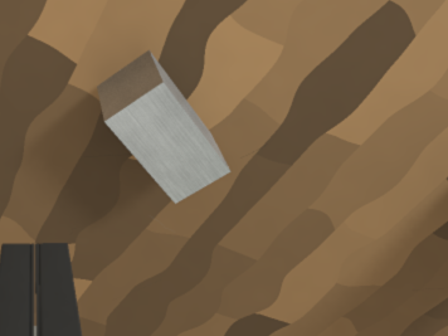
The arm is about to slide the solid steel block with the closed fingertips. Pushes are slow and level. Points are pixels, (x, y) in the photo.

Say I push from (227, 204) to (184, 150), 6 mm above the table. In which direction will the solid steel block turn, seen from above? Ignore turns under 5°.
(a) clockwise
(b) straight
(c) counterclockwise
b
